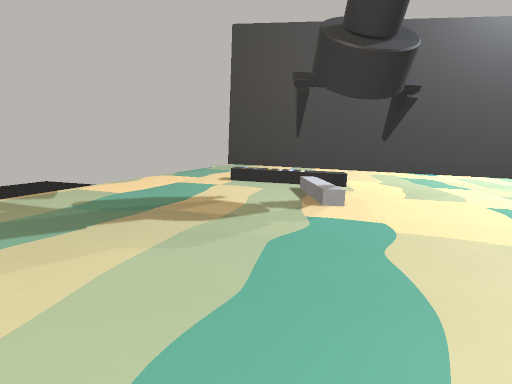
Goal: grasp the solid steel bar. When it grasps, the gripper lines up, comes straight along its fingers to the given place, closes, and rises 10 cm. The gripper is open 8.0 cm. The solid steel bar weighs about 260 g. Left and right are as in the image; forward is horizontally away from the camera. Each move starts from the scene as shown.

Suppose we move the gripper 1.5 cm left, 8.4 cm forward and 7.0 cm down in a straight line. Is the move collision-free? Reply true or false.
false

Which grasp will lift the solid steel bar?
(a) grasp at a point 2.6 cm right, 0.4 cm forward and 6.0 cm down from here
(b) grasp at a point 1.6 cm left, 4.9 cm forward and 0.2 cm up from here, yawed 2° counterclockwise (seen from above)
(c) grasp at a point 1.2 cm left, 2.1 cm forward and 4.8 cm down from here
(c)

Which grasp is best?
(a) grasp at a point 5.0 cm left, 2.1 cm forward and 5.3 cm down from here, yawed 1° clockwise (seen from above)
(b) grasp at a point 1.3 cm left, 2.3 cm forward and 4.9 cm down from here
(b)

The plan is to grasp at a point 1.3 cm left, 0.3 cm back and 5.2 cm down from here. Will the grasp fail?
No

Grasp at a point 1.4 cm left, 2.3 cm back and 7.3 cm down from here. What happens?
A finger hits the table on the way in.

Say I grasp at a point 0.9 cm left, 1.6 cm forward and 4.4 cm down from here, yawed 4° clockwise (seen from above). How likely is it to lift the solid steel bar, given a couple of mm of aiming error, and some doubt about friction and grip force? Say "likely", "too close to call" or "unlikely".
too close to call

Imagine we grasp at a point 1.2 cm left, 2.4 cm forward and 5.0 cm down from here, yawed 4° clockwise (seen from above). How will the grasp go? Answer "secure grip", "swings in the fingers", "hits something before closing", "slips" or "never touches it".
secure grip

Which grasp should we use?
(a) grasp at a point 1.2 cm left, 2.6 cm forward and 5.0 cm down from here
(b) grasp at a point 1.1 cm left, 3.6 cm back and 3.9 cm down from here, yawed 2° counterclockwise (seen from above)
(a)
